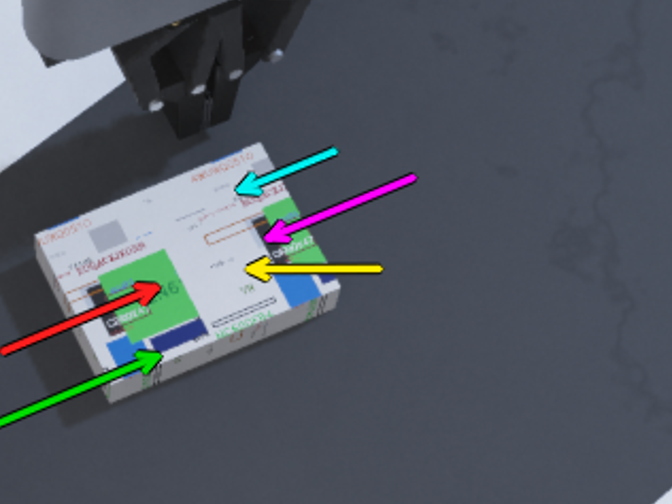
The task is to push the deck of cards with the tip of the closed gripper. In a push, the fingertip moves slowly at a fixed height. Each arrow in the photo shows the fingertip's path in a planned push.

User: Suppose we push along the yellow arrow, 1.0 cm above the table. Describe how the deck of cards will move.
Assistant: It slides along with almost no turn.
